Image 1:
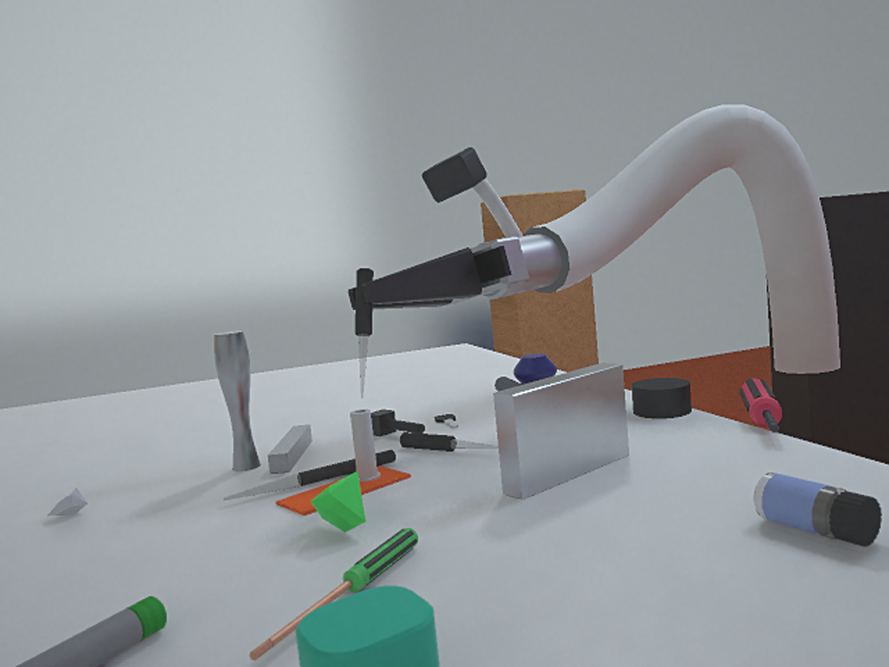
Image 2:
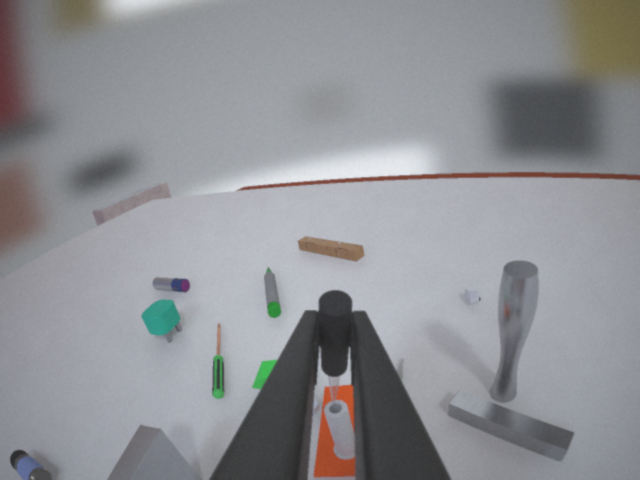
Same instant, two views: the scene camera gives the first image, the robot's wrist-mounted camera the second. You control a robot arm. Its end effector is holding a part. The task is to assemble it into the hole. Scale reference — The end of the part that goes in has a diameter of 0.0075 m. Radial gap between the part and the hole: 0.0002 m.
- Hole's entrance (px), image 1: [360, 411]
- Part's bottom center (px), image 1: [362, 397]
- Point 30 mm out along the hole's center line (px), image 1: [355, 369]
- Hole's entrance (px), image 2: [335, 408]
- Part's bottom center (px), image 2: [333, 403]
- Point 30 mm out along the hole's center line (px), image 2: [326, 375]
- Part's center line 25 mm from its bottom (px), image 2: [333, 385]
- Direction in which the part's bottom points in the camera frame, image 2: [0.02, 0.77, 0.64]
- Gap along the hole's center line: 9 mm
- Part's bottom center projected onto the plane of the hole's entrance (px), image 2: [336, 412]
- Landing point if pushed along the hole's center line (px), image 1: [363, 410]
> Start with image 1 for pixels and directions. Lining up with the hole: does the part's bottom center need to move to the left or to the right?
Left
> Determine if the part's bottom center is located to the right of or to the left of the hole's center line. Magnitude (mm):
2 mm right
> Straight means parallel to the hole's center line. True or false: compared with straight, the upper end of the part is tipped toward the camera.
False
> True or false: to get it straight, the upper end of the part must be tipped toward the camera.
True
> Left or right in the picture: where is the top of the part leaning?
Right
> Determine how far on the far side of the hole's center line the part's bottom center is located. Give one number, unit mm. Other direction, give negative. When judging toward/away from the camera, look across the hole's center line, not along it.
2
